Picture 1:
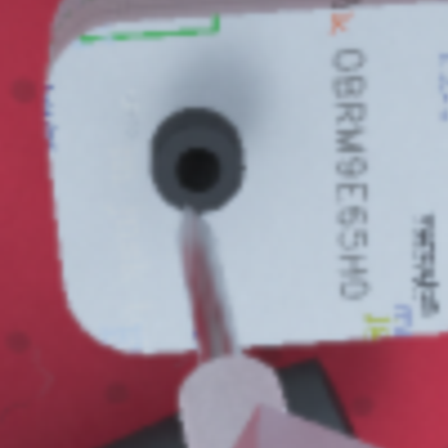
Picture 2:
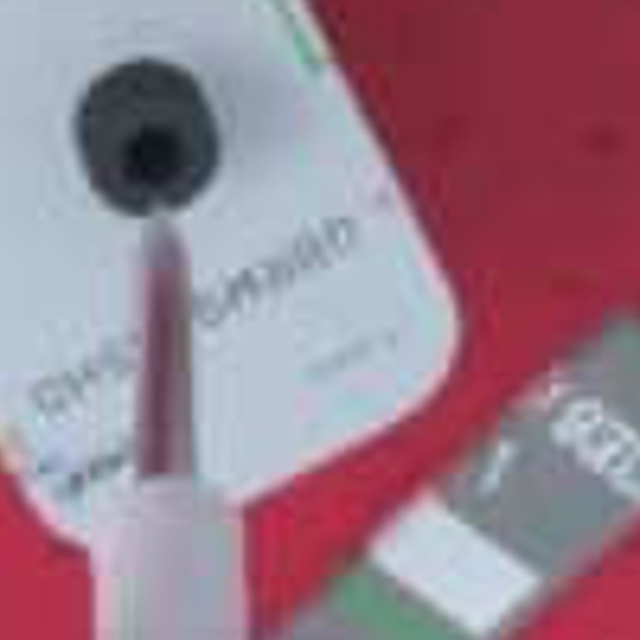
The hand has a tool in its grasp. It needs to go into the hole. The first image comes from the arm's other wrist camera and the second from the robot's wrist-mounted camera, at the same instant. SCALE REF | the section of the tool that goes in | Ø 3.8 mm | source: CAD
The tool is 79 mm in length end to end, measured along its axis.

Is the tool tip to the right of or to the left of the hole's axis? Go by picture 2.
Left
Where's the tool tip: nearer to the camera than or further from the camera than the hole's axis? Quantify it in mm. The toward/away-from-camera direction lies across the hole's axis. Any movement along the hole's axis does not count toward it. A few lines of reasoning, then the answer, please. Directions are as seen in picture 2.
Picture 2: tip at (160, 204), hole at (154, 158)
Picture 1: tip at (187, 204), hole at (198, 170)
Let g be the gap along the axis, d the offset away from picture 2's camera, and s the offset to the right in picture 2
s ≈ -0.7 mm
In picture 2 it looks 2.8 mm out along the axis: 0.51 g + 0.86 d = 2.8
In picture 1 it looks -1.3 mm across the axis (right is positive): 0.98 d + 0.18 s = -1.3
Solving: g = 7.5 mm, d = -1.2 mm
So: Nearer, 1.2 mm
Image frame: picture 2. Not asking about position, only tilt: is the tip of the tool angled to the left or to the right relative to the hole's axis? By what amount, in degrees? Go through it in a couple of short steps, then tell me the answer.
Tip at (160, 204)
30 mm back along its center line: (168, 539)
If it were straight, that would be at (257, 465)
The difference has a component of 110.3 px to the left
At about 17.16 px/mm, that's 110.3 / 17.16 = 6.4 mm
Its back end leans asin(6.4 / 30) = 12° that way, so its tip points to the right
So: Right, 12°
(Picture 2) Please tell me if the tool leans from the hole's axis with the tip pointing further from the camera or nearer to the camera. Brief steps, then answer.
Tip at (160, 204)
30 mm back along its center line: (168, 539)
If it were straight, that would be at (257, 465)
The difference has a component of 46.3 px further from the camera
At about 13.82 px/mm, that's 46.3 / 13.82 = 3.4 mm
Its back end leans asin(3.4 / 30) = 7° that way, so its tip points nearer to the camera
So: Nearer
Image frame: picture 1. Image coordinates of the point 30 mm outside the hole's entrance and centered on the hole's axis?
(210, 291)
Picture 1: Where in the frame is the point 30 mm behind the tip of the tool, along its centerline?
(231, 402)
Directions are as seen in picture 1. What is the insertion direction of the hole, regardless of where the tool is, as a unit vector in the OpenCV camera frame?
[-0.06, -0.56, 0.83]
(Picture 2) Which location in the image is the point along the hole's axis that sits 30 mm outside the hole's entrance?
(246, 403)
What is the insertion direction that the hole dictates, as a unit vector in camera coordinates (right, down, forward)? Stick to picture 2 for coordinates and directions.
[-0.19, -0.69, 0.70]
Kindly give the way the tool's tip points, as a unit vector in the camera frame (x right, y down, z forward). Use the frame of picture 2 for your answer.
[-0.02, -0.81, 0.58]
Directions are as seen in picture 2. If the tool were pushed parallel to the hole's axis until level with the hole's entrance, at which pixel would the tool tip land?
(138, 147)
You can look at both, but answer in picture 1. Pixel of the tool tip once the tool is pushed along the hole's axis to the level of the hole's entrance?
(185, 176)
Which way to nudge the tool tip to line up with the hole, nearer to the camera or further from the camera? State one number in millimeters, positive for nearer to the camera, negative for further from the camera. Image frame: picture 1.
0.5
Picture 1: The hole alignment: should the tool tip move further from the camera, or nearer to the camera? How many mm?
Nearer, 0.5 mm
